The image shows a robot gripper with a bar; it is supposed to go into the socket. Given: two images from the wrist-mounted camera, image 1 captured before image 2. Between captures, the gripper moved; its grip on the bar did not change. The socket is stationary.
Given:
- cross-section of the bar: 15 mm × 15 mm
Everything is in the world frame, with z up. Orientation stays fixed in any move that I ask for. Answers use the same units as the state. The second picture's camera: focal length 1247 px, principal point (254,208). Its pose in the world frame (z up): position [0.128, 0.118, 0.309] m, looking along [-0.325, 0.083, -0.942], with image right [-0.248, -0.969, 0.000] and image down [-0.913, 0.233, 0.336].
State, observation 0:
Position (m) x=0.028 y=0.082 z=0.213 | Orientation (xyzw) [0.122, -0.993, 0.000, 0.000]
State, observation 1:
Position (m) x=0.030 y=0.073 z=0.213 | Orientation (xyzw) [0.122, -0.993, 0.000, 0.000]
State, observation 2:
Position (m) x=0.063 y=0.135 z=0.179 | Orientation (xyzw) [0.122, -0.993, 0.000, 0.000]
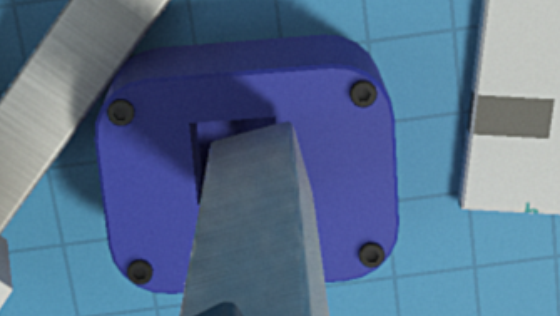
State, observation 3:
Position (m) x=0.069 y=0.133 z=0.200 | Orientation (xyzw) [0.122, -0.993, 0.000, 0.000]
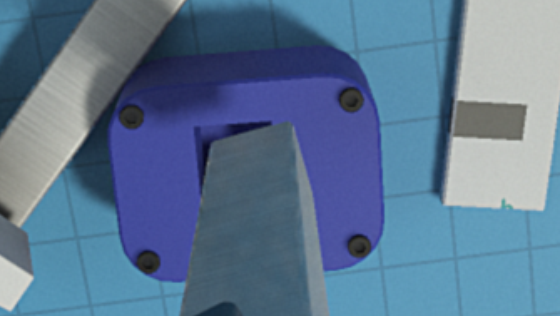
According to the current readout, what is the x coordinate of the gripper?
0.069 m
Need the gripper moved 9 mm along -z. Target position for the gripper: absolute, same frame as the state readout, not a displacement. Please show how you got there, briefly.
Now at x=0.069 y=0.133 z=0.200
Move by x=0.000 y=0.000 z=-0.009
x: 0.069 + 0.000 = 0.069
y: 0.133 + 0.000 = 0.133
z: 0.200 - 0.009 = 0.191
=> x=0.069 y=0.133 z=0.191
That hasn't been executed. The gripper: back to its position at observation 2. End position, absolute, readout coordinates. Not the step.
x=0.063 y=0.135 z=0.179
